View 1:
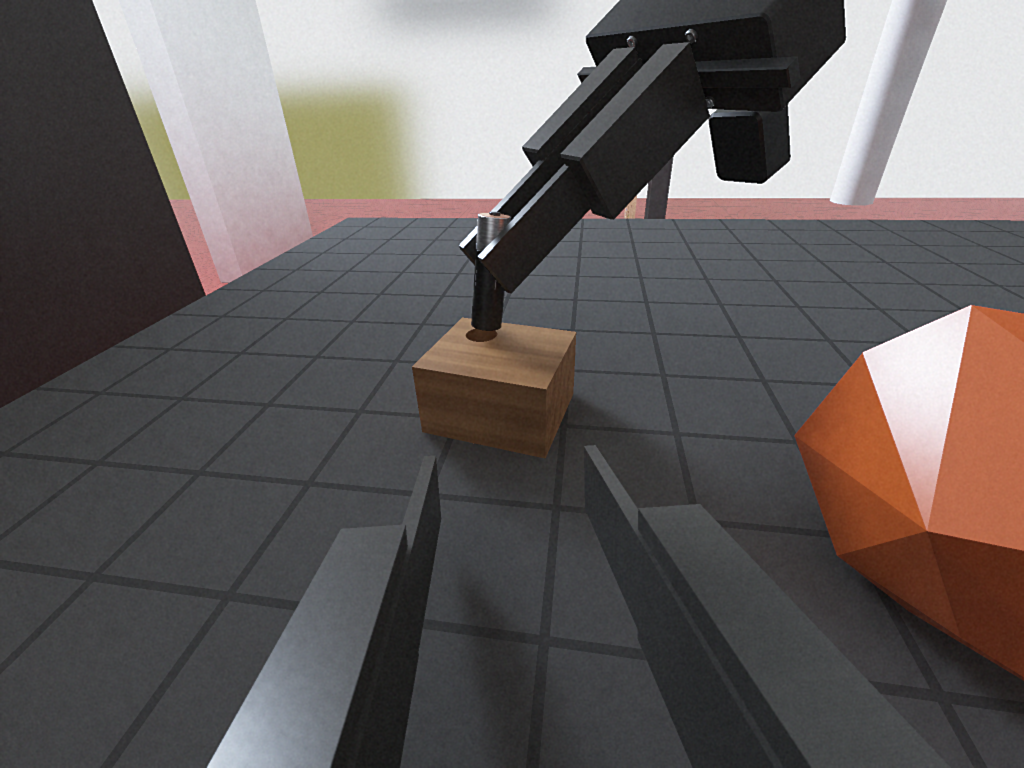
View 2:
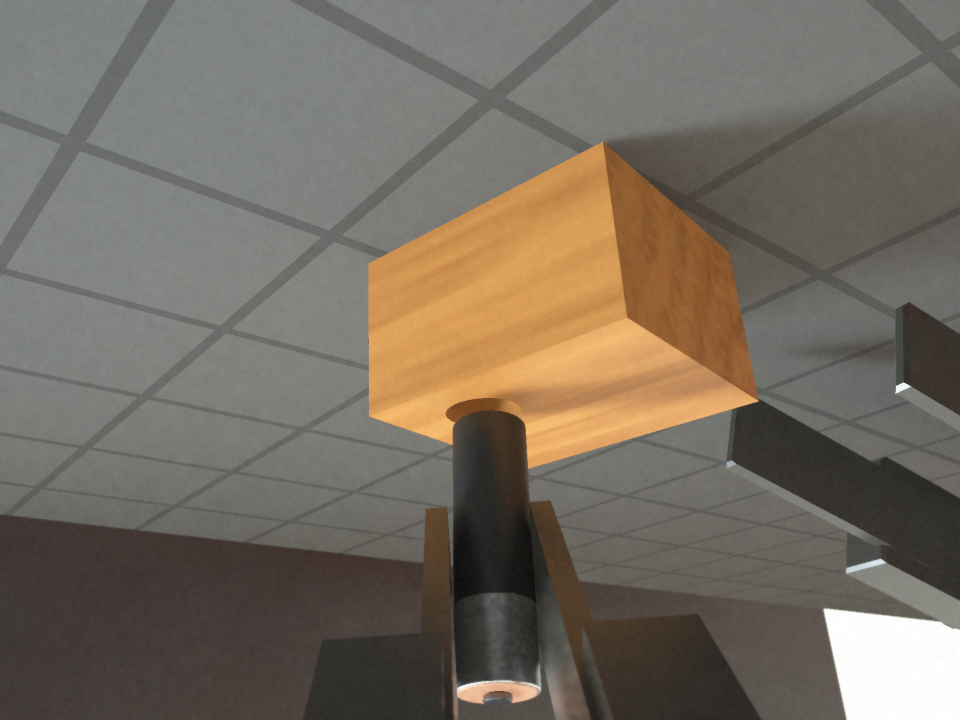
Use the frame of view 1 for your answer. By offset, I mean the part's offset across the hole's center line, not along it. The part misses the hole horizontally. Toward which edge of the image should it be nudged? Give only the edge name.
left

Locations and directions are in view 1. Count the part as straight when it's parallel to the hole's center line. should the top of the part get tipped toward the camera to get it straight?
yes

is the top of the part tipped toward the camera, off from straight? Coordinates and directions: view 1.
no

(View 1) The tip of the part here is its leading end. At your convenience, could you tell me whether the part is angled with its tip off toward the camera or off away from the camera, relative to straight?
Toward

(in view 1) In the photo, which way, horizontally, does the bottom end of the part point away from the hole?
Left
